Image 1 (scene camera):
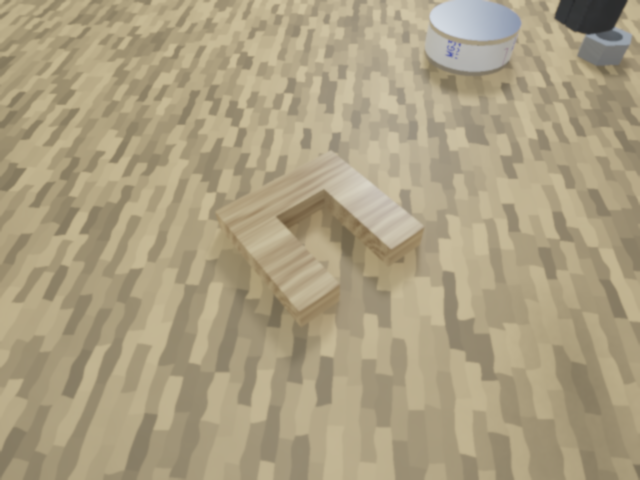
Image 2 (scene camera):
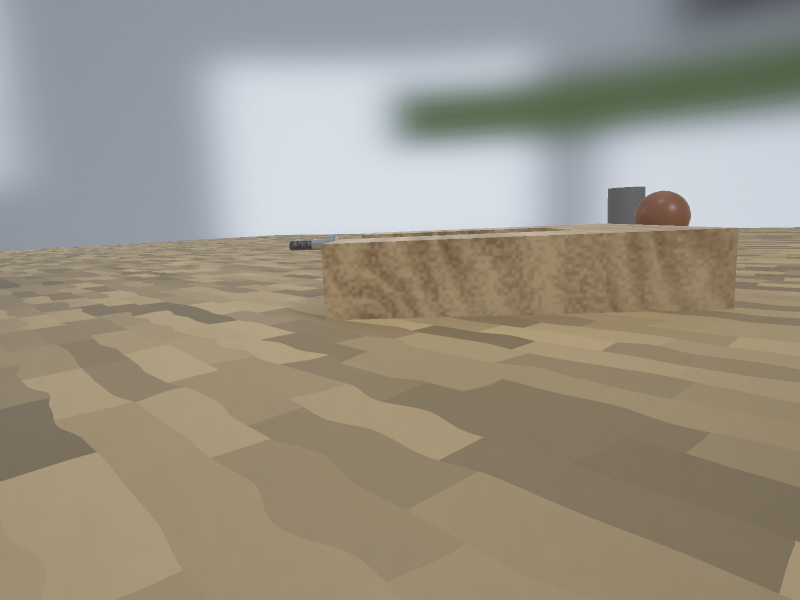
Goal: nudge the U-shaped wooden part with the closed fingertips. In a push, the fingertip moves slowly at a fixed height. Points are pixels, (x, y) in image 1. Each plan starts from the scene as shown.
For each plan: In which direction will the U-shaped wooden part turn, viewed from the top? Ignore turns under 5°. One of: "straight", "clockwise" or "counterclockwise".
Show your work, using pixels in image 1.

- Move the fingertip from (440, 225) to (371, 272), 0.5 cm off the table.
Center of mass: (312, 222)
Looking along the push, its line passes 5.3 cm left of the center of mass.
Pushing on the left turns it clockwise.
Answer: clockwise

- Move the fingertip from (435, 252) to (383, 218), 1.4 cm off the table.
Center of mass: (312, 222)
Looking along the push, its line passes 3.2 cm right of the center of mass.
Pushing on the right turns it counterclockwise.
Answer: counterclockwise
